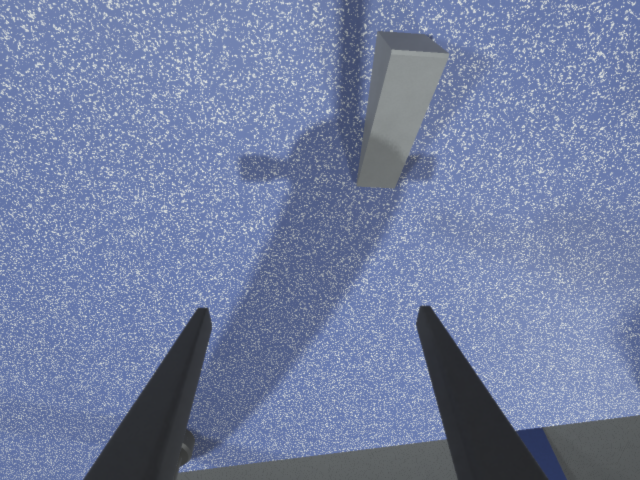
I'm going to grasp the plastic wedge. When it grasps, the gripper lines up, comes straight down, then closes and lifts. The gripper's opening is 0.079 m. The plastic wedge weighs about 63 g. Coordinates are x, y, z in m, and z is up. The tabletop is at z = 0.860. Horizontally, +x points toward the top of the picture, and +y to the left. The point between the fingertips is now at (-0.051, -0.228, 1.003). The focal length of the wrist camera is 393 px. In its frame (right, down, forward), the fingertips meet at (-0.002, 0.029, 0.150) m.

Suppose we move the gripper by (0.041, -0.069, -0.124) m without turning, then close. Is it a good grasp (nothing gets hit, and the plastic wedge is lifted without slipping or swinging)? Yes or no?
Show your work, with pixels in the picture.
Open fingertips: (364, 102) and (501, 102)
Their height above the table: 0.019 m
Way in: clear.
The fingers overlap it by 0.019 m from their tips.
Width at the pads: 0.026 m
Once gripped, the pads press on it head-on.
Weight: about 63 g
Center of mass: (395, 103), 0.001 m horizontally from the middle of where it's gripped
The pads can hold that.
Answer: Yes
